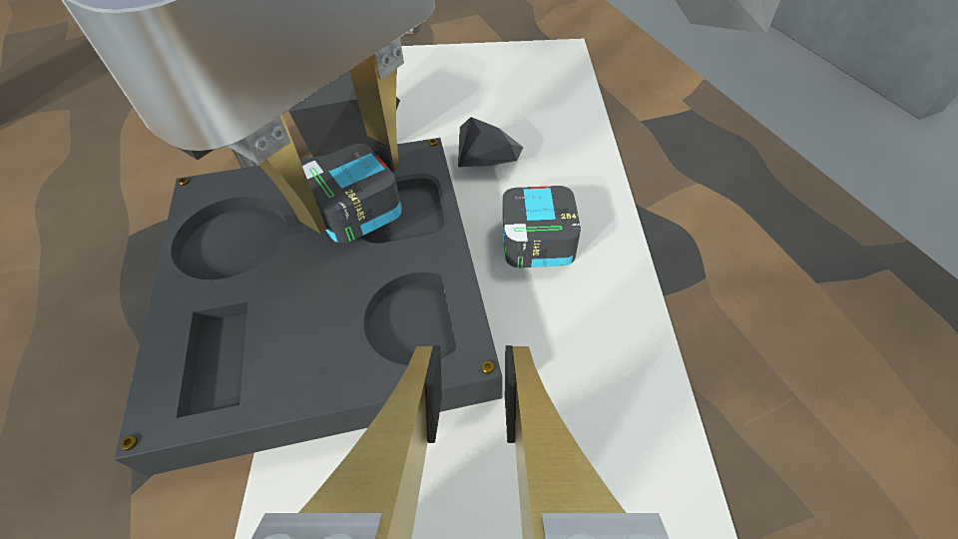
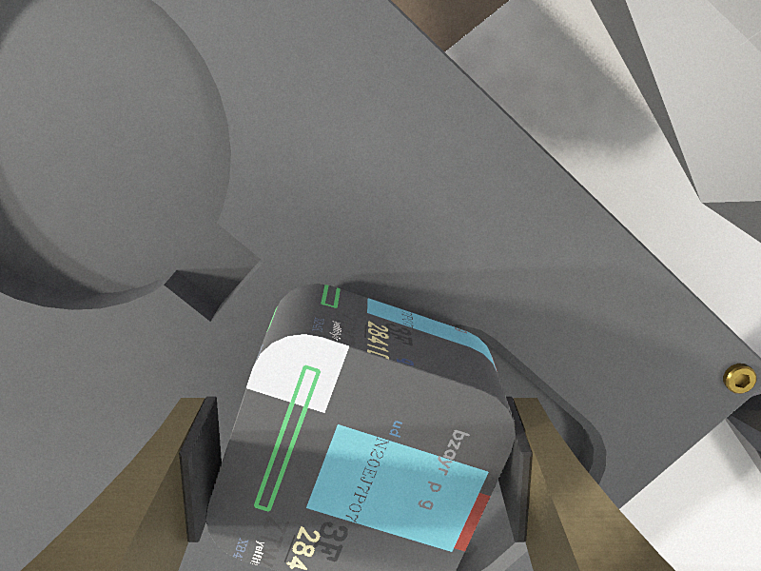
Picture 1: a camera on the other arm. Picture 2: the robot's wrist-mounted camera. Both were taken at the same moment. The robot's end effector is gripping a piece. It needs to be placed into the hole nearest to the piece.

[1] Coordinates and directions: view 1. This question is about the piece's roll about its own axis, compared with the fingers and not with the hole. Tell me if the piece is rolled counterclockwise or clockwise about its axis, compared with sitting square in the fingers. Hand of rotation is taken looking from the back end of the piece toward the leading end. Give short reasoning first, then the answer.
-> Across its leading end, its midline runs from [321, 223] to [389, 192]
Square in the fingers, that would run from [329, 230] to [381, 186]
So it's rolled about 20° clockwise
Answer: clockwise

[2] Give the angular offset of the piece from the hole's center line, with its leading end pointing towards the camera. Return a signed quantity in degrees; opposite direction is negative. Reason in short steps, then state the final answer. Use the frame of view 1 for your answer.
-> If it were straight, the piece would be seen about 46° from end-on
It's seen about 46° from end-on
Its back end leans 46 - 46 = 0°
Answer: 0

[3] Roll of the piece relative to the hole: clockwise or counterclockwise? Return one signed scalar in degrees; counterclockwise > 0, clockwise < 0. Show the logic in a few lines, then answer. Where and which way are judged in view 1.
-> Across its leading end, its midline runs from [321, 223] to [389, 192]
Matched to the hole, that would run from [318, 214] to [393, 201]
So it's rolled about 22° counterclockwise
Answer: +22

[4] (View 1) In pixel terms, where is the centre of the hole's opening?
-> [400, 206]

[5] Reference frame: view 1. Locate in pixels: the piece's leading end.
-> [356, 207]

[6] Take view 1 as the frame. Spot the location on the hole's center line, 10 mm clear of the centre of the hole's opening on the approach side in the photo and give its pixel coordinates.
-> [397, 193]

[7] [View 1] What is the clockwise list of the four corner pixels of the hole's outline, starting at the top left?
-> [357, 185], [434, 172], [447, 228], [362, 243]

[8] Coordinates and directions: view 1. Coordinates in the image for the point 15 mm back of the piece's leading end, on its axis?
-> [350, 188]

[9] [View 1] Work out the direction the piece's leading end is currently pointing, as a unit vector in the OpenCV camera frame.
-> [0.02, 0.60, 0.80]

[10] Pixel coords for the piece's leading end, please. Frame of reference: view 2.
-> [361, 407]

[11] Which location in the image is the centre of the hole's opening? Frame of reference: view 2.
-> [452, 467]

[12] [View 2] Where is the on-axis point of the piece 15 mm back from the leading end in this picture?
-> [359, 448]

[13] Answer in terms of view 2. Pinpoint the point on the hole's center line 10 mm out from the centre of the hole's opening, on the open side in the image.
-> [457, 495]

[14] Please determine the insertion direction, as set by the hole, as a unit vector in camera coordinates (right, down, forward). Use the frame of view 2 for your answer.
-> [0.00, -0.32, 0.95]

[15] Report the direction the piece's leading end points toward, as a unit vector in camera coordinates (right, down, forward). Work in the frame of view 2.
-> [0.00, -0.32, 0.95]

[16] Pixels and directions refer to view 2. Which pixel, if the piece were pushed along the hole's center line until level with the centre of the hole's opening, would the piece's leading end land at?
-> [361, 395]

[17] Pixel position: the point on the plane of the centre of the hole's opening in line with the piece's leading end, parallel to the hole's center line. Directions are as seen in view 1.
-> [358, 213]
